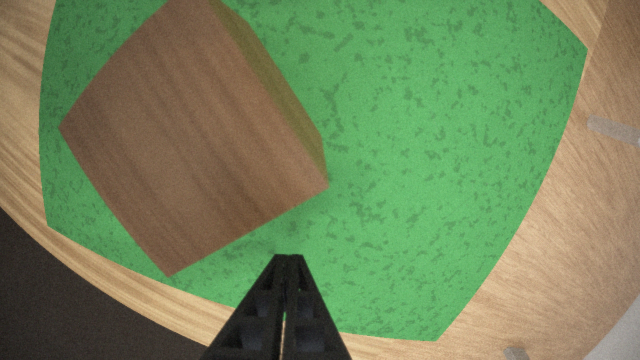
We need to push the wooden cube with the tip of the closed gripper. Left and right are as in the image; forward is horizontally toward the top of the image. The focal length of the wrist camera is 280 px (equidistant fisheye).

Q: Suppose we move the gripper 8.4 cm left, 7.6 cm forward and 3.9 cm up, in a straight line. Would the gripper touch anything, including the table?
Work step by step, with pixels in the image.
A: Path of the gripper's tip: (289, 267) to (30, 130)
Height above the table: 1.3 cm to 5.2 cm
After 2.8 cm, a finger hits the wooden cube at (167, 277).
Answer: Yes.

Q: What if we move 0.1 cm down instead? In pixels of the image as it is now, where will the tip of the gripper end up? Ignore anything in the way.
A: (289, 266)

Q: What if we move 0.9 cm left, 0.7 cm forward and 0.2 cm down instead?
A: (268, 252)

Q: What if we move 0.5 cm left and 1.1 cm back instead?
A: (280, 284)
